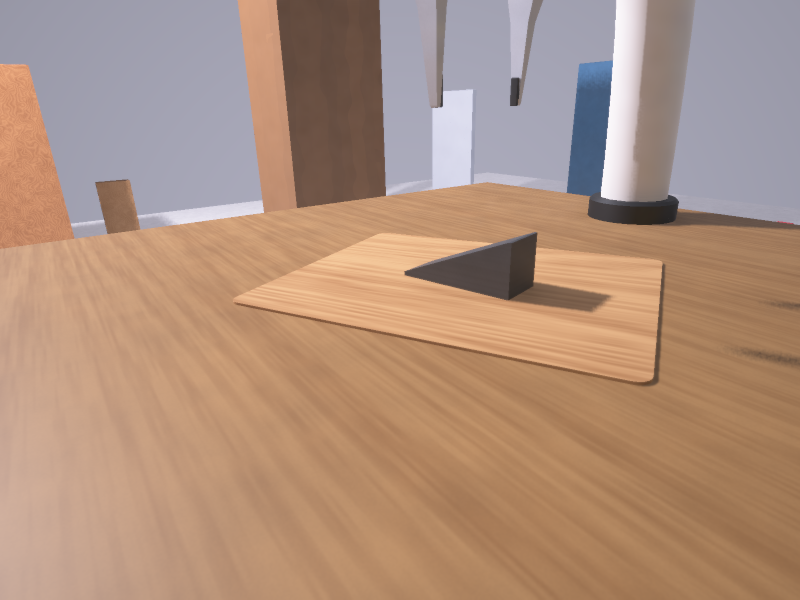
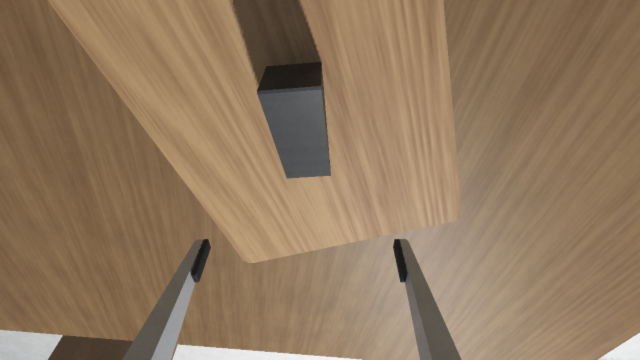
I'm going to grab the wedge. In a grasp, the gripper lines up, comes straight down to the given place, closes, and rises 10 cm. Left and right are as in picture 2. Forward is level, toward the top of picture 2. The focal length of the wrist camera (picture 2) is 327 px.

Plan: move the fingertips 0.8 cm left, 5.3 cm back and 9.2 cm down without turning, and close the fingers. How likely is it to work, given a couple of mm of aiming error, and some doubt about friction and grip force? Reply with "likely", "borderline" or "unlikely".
unlikely

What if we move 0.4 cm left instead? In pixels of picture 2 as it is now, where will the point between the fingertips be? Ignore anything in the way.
[292, 242]

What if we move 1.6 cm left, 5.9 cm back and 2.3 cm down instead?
[278, 280]

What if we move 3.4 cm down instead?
[305, 188]

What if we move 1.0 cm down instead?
[302, 225]

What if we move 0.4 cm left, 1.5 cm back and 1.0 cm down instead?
[295, 247]

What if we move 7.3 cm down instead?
[308, 145]

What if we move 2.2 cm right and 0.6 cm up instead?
[358, 255]
